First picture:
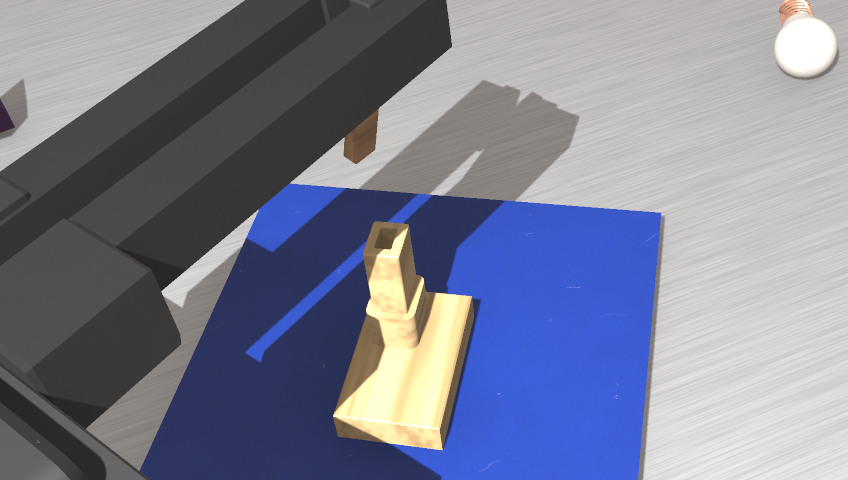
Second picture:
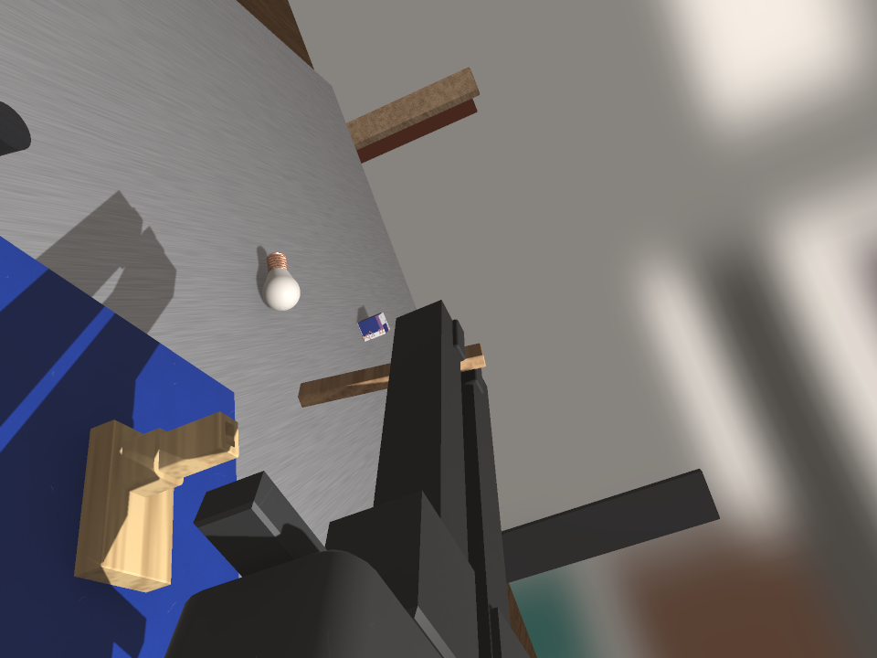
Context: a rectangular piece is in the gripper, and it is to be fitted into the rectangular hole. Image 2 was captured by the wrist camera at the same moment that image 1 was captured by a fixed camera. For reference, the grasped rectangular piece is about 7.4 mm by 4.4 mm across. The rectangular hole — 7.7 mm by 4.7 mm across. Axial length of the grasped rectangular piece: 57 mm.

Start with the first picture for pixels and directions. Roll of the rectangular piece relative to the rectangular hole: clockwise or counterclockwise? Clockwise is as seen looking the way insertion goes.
Clockwise
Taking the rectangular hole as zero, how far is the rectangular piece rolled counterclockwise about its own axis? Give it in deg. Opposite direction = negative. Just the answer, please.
-27
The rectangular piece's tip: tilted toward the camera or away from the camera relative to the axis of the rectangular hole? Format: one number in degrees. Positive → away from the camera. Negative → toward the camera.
6
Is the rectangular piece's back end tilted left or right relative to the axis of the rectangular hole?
Right
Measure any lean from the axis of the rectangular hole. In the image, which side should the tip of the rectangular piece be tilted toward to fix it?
Right
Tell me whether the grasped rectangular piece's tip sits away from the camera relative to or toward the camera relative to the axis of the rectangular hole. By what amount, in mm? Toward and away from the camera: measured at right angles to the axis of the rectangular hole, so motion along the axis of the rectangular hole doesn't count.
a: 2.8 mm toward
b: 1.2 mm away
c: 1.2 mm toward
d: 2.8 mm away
d
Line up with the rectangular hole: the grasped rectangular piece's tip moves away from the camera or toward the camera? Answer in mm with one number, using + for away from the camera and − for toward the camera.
-2.8
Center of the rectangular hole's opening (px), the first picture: (385, 238)
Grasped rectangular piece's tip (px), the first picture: (359, 153)
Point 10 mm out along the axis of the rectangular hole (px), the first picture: (381, 211)
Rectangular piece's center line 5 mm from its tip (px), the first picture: (360, 138)
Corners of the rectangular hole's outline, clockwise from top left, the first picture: (380, 227), (397, 228), (391, 249), (373, 248)
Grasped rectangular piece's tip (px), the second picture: (301, 395)
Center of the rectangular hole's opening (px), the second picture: (229, 434)
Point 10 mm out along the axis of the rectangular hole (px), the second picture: (257, 423)
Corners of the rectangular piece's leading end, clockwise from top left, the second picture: (300, 382), (304, 394), (302, 408), (297, 396)
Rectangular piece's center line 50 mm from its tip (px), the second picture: (461, 359)
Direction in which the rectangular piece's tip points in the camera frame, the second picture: [-0.97, 0.22, 0.04]
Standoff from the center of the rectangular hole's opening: 27.9 mm
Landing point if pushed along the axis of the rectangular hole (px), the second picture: (222, 425)
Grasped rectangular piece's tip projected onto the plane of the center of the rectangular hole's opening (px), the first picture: (373, 233)
